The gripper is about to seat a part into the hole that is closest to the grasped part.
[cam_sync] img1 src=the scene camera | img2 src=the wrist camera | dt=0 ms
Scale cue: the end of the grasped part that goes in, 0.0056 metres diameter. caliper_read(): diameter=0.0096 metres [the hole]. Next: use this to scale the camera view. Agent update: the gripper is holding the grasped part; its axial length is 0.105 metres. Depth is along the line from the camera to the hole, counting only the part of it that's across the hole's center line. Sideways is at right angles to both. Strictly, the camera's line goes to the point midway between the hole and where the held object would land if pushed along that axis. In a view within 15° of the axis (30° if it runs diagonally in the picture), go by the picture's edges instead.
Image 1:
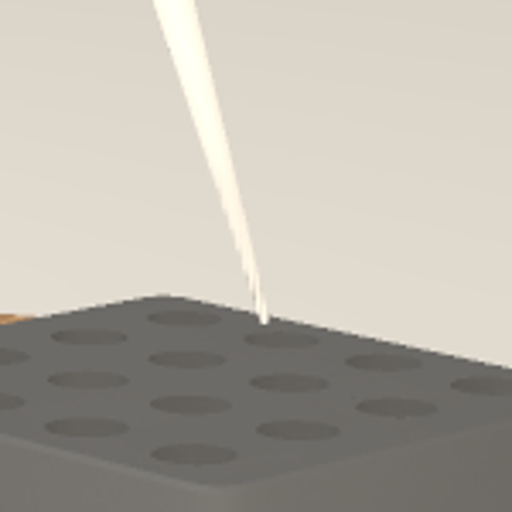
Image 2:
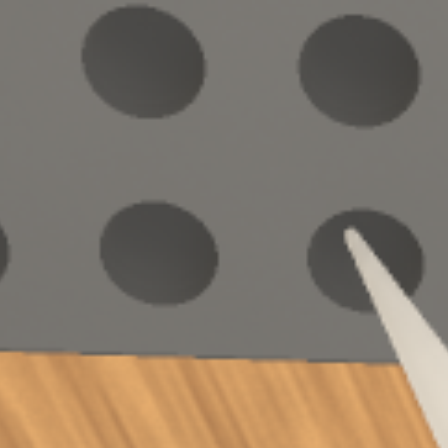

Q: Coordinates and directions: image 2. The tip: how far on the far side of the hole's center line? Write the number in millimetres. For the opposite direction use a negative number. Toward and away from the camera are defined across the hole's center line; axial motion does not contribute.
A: -3
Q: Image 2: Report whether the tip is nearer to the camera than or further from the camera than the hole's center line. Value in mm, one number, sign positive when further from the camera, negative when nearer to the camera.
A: -3
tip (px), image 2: [350, 234]
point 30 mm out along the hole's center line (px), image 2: [307, 446]
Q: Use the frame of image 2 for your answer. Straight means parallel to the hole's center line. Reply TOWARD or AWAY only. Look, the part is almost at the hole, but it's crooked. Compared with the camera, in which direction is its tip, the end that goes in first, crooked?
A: AWAY
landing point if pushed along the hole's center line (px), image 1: [265, 345]
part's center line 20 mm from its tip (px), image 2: [409, 332]
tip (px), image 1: [265, 323]
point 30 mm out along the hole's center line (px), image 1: [287, 100]
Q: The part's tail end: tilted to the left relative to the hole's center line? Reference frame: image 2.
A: no
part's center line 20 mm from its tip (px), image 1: [221, 166]
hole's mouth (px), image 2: [365, 261]
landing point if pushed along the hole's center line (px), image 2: [355, 220]
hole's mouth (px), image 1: [281, 340]
